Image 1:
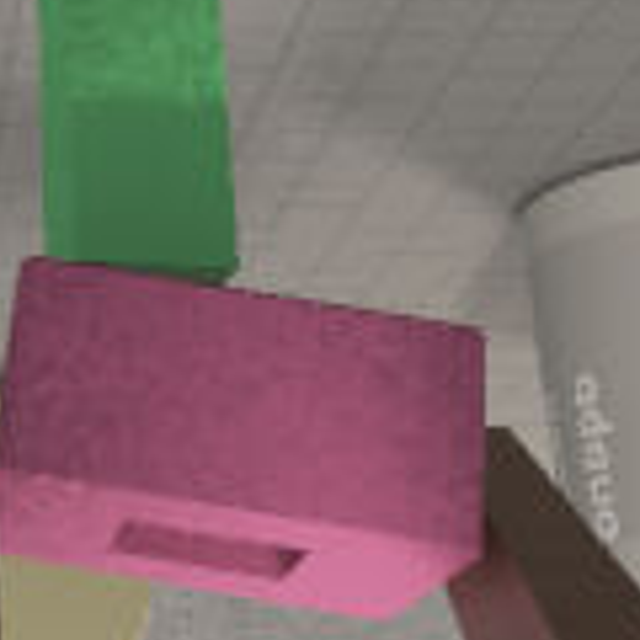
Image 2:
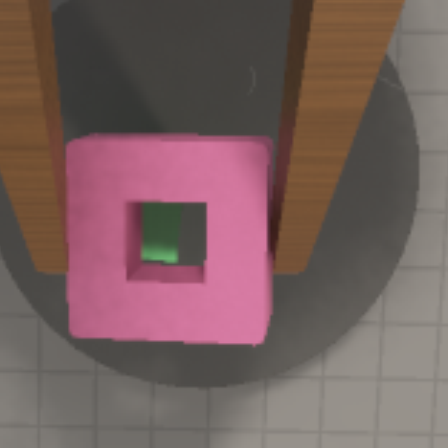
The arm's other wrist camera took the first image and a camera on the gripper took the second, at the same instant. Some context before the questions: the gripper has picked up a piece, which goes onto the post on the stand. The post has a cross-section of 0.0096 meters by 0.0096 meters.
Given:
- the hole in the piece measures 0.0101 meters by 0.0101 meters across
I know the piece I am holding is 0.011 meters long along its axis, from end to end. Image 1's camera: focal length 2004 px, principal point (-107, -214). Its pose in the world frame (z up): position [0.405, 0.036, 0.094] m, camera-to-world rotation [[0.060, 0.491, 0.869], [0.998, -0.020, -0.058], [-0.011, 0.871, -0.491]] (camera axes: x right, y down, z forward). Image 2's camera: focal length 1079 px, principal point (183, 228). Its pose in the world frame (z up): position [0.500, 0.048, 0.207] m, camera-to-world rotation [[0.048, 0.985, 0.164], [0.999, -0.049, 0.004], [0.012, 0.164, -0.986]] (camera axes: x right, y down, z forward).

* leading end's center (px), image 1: (222, 349)
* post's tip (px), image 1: (139, 287)
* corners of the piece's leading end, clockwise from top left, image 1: (21, 251), (492, 327), (393, 432), (2, 367)
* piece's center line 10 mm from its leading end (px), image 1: (207, 527)
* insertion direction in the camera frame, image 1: [0.01, -0.87, 0.49]
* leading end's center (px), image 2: (179, 228)
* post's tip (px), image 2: (144, 223)
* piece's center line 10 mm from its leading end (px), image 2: (167, 240)
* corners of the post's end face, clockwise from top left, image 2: (113, 185), (183, 192), (175, 262), (106, 254)
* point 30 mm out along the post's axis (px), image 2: (138, 268)
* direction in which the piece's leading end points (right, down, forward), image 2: [0.14, -0.15, 0.98]
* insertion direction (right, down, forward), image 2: [-0.01, -0.16, 0.99]
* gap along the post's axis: 3.6 mm
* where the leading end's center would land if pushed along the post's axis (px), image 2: (178, 224)
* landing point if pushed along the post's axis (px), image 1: (218, 288)
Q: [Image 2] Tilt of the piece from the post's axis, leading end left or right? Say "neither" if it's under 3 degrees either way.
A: right
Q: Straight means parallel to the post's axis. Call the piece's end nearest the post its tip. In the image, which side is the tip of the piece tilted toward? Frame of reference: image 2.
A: Right
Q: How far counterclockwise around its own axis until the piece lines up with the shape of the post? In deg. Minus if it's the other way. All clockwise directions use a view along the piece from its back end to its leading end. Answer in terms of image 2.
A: -6
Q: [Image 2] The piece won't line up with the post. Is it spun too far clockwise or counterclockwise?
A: It's spun 6° too far counterclockwise.
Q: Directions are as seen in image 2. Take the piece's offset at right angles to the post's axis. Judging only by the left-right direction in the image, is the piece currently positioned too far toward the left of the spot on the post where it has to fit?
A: No
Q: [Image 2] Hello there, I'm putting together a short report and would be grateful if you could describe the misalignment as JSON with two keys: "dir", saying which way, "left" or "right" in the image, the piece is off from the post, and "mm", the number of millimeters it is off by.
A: {"dir": "right", "mm": 4.6}
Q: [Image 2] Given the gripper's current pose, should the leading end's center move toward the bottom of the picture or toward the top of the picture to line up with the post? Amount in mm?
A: up, 0.1 mm
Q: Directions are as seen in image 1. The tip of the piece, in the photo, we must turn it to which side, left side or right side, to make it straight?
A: left
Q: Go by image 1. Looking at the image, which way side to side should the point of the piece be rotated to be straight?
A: Left
